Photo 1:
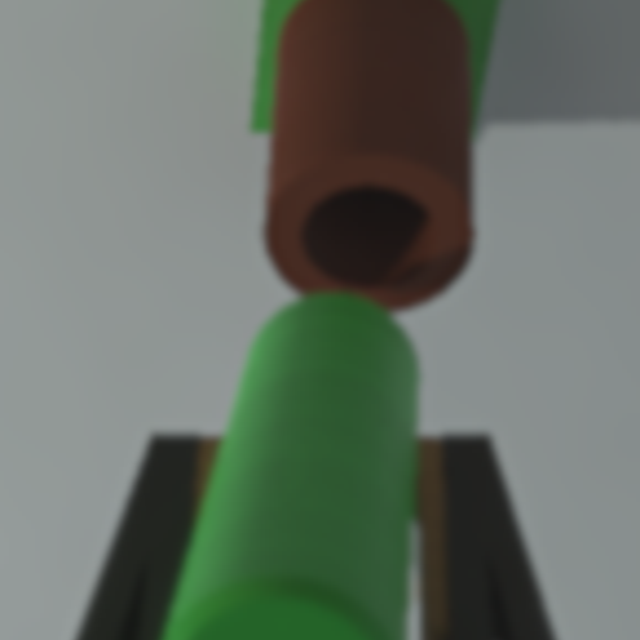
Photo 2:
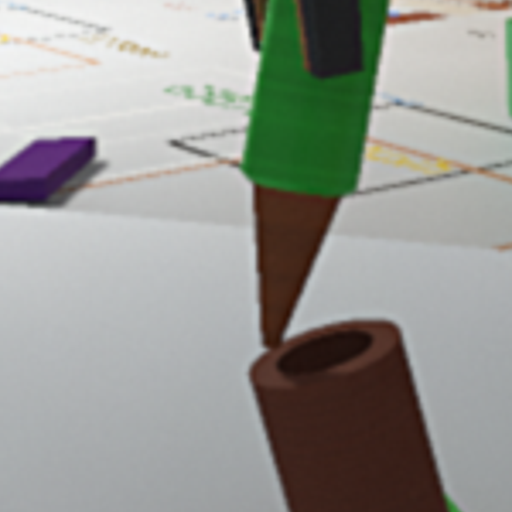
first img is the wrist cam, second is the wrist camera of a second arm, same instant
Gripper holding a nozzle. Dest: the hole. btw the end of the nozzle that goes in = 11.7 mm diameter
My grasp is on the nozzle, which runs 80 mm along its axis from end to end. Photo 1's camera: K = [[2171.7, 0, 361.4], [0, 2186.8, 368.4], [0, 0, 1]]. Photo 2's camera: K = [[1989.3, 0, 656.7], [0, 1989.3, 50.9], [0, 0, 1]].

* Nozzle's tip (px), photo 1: [345, 303]
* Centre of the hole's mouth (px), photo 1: [369, 238]
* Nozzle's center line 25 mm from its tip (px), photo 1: [330, 390]
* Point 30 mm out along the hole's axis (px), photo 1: [363, 477]
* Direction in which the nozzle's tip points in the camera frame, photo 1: [0.04, -0.32, 0.95]
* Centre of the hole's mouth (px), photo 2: [324, 351]
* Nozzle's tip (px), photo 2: [270, 347]
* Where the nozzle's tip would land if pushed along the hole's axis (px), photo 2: [275, 365]
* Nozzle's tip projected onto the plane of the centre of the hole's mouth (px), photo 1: [345, 285]
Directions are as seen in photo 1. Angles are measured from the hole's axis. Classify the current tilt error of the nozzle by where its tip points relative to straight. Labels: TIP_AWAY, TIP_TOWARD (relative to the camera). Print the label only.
TIP_AWAY
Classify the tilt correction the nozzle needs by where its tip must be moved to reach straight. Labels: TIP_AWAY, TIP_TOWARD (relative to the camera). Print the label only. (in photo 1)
TIP_TOWARD
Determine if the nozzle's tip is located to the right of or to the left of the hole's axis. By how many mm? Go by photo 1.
2.1 mm left
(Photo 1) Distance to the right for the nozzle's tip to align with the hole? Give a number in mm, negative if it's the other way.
2.1
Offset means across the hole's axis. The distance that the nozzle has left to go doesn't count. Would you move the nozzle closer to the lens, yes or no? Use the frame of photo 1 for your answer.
Yes
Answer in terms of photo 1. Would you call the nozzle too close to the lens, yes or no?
No
